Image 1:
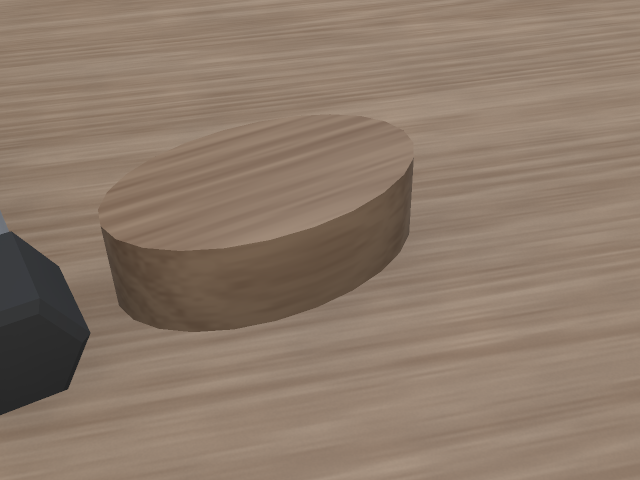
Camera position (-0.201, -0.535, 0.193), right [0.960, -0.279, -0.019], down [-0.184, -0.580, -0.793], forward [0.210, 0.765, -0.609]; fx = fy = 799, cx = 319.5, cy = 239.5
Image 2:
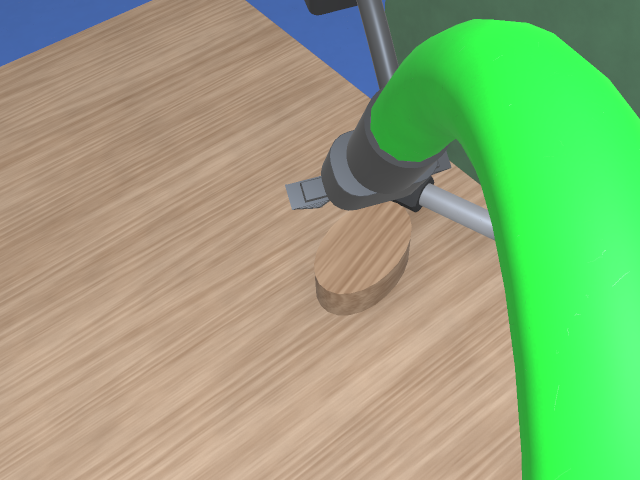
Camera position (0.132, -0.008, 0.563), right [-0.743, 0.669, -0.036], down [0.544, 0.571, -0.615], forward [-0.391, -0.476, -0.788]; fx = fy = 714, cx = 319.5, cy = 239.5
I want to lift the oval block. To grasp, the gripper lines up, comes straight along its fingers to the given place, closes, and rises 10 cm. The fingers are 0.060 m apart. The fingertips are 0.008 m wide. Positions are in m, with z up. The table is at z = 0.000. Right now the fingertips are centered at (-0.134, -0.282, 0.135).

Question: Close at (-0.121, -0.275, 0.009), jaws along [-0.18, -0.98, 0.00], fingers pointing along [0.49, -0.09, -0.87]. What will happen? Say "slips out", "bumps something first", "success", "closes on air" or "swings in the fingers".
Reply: bumps something first
